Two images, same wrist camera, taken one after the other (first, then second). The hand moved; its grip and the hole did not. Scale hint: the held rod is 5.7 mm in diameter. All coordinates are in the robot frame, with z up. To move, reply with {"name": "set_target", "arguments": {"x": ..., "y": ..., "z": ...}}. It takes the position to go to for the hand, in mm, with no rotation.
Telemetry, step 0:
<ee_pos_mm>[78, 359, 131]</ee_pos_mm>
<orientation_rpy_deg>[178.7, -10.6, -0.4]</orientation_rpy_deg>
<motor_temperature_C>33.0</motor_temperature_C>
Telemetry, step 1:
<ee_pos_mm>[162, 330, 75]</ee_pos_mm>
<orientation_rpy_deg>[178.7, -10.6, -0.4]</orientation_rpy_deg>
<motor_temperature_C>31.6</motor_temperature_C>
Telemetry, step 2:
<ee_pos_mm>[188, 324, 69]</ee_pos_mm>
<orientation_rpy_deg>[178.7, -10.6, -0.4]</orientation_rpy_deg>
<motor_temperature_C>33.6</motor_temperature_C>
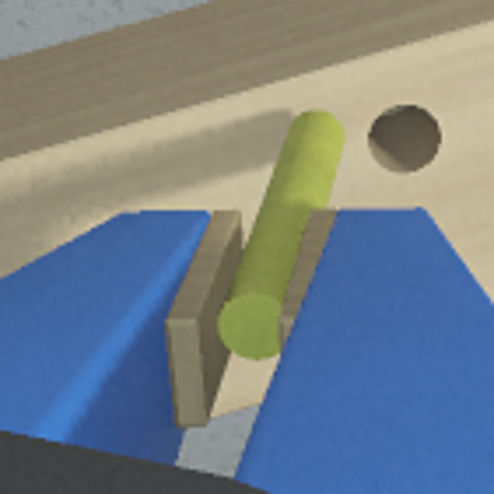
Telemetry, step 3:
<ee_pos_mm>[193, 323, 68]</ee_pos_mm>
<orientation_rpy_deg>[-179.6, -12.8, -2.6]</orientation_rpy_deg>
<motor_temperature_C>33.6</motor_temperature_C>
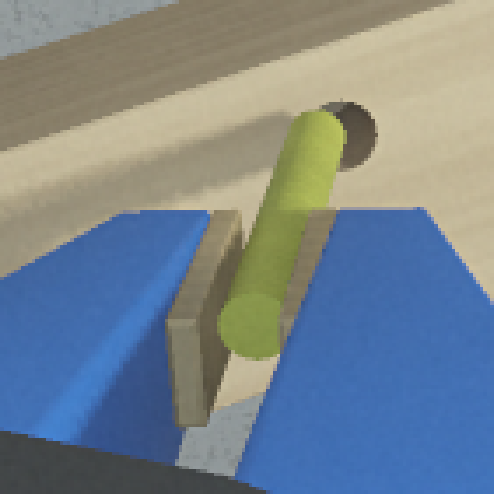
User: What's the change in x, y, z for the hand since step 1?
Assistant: [31, -7, -7]

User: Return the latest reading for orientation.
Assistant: [-179.6, -12.8, -2.6]
